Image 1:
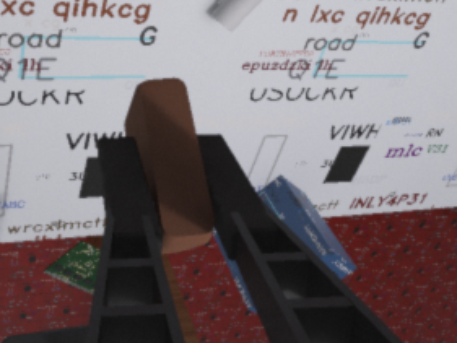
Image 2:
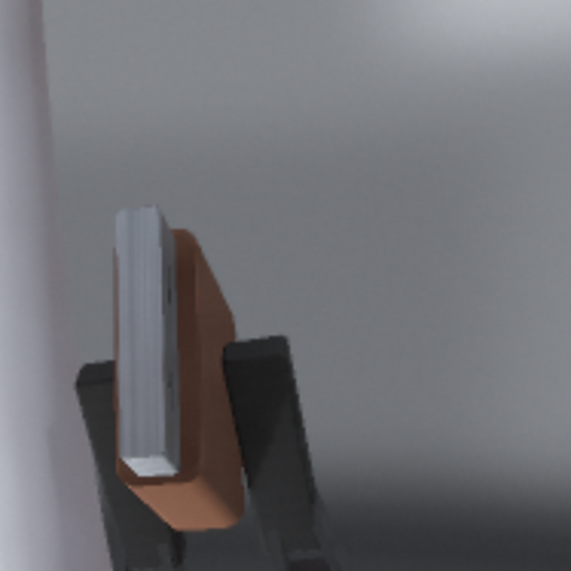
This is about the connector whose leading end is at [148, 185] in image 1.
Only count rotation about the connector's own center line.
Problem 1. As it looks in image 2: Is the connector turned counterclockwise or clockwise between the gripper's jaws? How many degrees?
clockwise, 3.0°
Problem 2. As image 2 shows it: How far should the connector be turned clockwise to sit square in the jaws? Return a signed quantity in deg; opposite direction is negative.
-3.0
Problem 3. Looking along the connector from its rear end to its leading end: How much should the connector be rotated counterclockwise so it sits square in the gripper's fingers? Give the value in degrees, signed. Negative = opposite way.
-3.0
